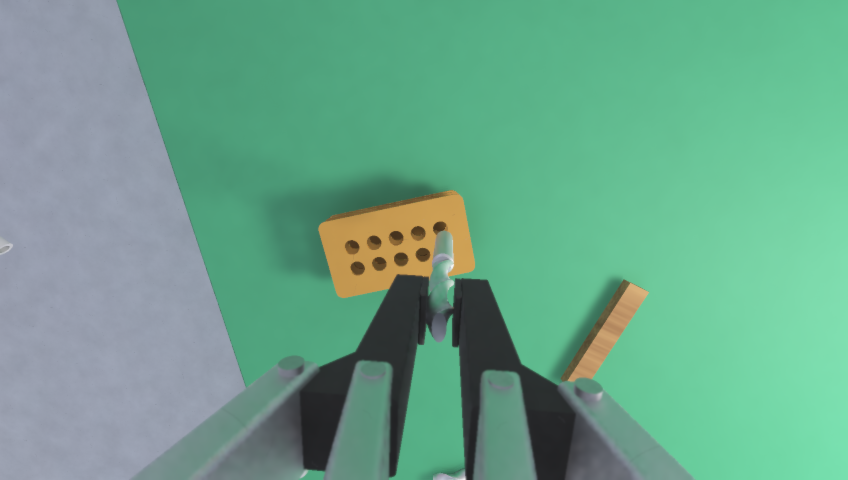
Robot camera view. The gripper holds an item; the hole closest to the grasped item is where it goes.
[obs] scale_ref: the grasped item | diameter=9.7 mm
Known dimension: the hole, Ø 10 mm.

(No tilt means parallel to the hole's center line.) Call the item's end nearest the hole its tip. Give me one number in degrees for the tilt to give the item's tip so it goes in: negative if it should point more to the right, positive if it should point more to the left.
+5.1°
